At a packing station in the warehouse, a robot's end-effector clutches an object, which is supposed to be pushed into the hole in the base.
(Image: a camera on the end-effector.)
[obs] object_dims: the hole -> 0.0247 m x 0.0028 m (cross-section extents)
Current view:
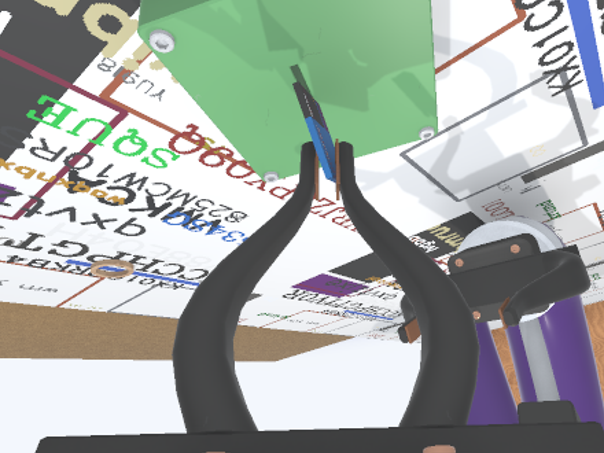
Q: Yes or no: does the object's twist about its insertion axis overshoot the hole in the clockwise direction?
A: No

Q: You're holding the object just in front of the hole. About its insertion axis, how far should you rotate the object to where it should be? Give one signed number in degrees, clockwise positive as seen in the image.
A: +4.1°

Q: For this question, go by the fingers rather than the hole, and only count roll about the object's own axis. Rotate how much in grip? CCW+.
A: -15.2°

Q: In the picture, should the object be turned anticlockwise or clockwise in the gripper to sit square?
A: clockwise

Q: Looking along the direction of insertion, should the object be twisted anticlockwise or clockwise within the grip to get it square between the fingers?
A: clockwise

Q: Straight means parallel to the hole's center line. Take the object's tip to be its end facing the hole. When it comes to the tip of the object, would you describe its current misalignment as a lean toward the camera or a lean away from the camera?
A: Toward

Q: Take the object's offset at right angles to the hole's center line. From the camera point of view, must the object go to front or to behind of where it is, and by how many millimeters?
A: To behind, 5.3 mm

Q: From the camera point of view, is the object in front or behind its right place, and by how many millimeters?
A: In front, 5.3 mm

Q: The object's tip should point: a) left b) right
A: b

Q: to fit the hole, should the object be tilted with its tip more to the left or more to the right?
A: right
